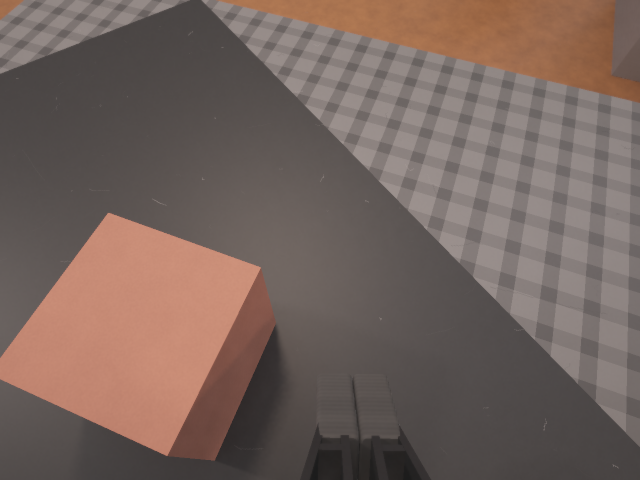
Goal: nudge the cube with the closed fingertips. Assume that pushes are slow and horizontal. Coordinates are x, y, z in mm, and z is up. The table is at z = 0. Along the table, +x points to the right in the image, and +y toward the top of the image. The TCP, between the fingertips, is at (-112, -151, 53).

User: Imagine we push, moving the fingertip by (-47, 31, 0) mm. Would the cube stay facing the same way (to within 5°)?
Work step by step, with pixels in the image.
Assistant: The push goes from (351, 395) to (205, 296).
In the image, it goes mostly left.
The center of mass is at (164, 342). Projected to the push's height, it's at (140, 322).
The push's line passes above the center of mass.
Pushing left, above the center of mass, turns it counterclockwise.
Answer: No

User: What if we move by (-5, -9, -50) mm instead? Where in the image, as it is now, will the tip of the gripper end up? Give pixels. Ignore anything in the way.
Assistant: (329, 440)
